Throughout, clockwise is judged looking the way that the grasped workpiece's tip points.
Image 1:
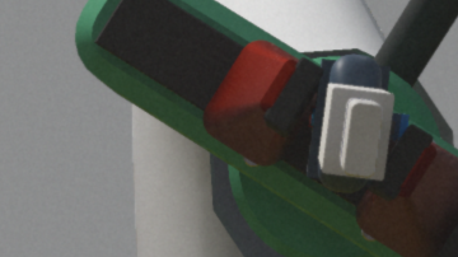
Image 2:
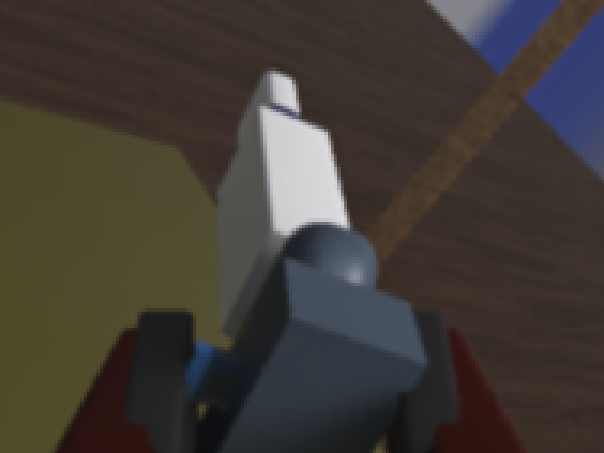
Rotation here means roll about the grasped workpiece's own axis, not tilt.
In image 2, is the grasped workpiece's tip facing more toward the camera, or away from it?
Away
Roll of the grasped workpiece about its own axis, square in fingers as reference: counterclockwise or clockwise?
Clockwise
